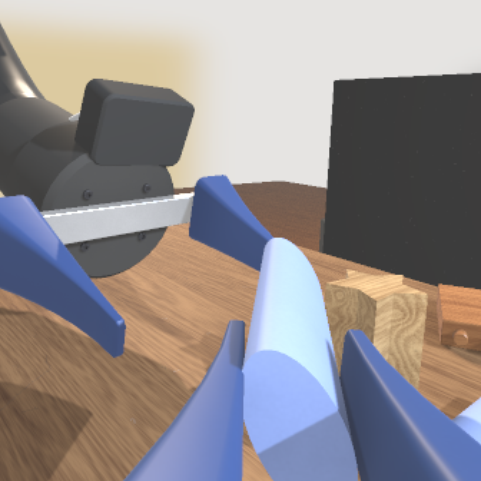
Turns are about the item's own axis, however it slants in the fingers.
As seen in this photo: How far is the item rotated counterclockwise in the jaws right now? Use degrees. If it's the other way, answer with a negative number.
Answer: 29
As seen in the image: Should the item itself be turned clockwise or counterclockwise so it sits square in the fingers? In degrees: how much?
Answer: Clockwise, 29 deg
